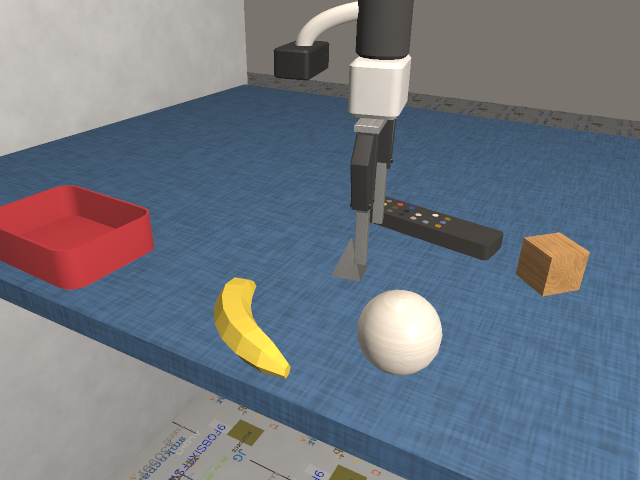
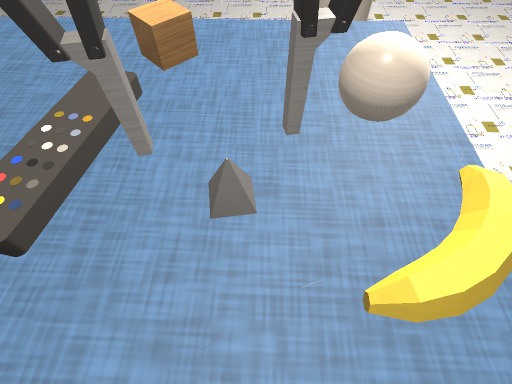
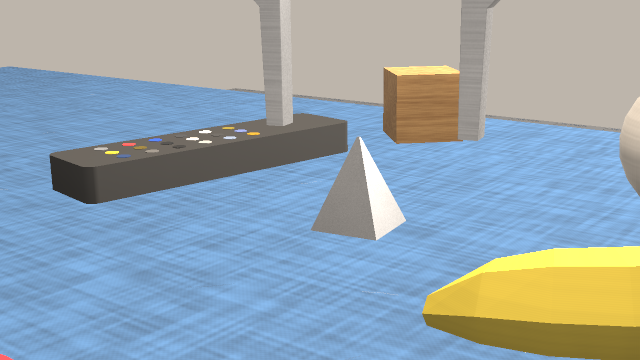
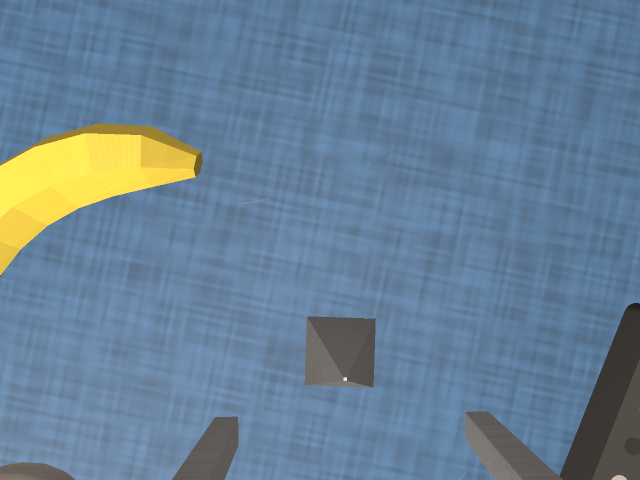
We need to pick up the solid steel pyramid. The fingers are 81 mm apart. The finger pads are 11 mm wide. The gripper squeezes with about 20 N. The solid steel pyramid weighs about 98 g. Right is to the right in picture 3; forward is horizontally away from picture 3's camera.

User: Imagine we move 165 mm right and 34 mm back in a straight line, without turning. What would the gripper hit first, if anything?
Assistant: The ball
